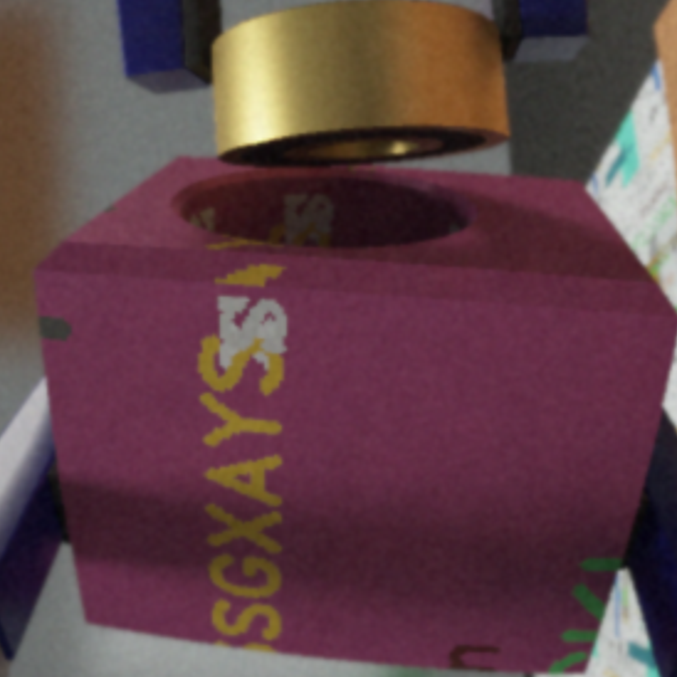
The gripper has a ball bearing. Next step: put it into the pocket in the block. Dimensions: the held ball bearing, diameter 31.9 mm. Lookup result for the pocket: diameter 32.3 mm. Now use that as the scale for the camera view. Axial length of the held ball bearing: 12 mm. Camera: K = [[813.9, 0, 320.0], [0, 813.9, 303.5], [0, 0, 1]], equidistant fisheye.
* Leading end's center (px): (363, 149)
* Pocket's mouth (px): (324, 200)
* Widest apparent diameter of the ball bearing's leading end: 291 px
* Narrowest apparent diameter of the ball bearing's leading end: 39 px
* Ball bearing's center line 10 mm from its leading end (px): (356, 61)
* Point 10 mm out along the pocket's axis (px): (327, 112)
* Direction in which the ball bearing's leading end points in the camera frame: [0.07, 1.00, 0.06]
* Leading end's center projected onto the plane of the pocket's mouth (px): (361, 202)
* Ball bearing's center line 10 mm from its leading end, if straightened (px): (367, 59)
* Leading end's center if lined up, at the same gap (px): (326, 147)
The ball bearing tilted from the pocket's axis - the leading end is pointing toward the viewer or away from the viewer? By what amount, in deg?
Toward, 19°
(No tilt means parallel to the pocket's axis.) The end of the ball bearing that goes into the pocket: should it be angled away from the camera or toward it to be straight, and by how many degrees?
Away from the camera, 19°
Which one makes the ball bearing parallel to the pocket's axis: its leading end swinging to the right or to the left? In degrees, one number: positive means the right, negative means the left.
-6
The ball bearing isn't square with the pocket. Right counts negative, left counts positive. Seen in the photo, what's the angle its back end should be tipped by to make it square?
-6°
